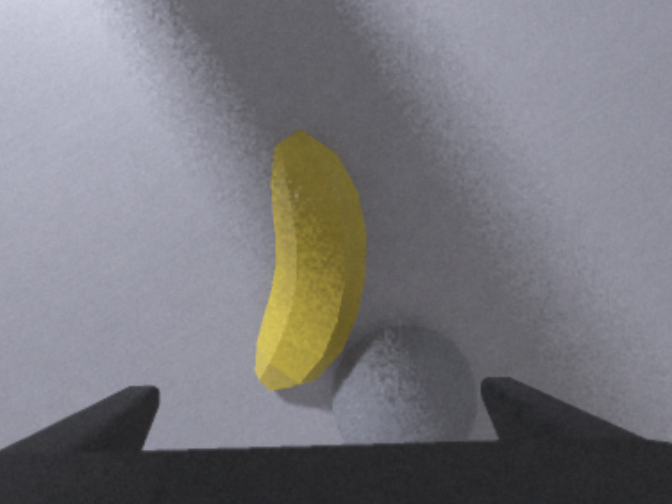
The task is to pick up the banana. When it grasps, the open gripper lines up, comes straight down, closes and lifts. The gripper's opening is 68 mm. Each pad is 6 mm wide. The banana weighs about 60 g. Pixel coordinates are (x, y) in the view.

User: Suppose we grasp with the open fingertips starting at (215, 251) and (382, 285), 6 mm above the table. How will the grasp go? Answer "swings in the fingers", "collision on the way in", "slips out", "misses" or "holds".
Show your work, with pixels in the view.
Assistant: Way in: clear.
The fingers overlap it by 25 mm from their tips.
Width at the pads: 34 mm
Once gripped, the pads press on it head-on.
Weight: about 60 g
Center of mass: (311, 269), 1 mm horizontally from the middle of where it's gripped
The pads can hold that.
Answer: holds
